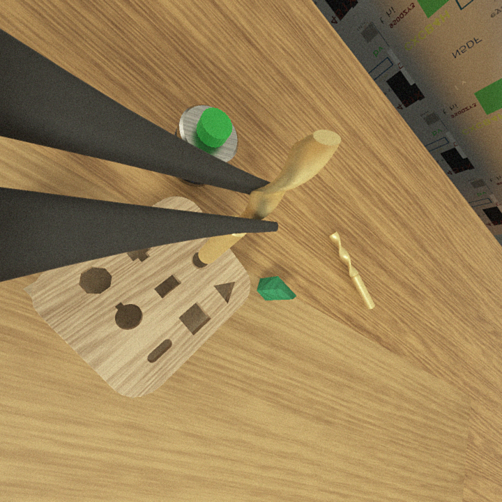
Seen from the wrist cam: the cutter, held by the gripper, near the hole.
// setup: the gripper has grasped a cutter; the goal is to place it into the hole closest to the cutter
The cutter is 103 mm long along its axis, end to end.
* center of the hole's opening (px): [201, 259]
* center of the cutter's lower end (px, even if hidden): [206, 255]
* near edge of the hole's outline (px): [193, 262]
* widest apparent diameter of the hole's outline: 17 px
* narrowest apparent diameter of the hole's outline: 16 px
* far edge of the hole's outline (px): [209, 256]
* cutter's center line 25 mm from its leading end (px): [221, 241]
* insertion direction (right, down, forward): [-0.48, 0.13, 0.87]
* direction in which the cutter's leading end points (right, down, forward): [-0.47, 0.31, 0.83]
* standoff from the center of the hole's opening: 20.0 mm
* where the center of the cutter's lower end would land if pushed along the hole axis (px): [197, 259]
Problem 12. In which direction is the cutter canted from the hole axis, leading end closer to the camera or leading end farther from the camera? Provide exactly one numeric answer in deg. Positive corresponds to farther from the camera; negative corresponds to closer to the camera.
-4
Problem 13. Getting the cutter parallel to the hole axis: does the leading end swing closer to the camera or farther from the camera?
farther
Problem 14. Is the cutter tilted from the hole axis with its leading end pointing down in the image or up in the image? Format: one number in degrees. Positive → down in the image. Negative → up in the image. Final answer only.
+10
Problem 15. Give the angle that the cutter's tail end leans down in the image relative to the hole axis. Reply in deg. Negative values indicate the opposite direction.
-10
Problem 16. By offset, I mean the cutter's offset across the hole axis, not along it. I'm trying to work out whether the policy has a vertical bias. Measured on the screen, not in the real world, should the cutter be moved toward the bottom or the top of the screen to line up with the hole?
Bottom
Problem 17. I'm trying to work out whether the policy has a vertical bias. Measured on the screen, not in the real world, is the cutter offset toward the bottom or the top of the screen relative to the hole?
Top
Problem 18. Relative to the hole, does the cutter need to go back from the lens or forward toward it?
Back from the lens, 2.6 mm.
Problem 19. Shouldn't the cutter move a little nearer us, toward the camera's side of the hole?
No
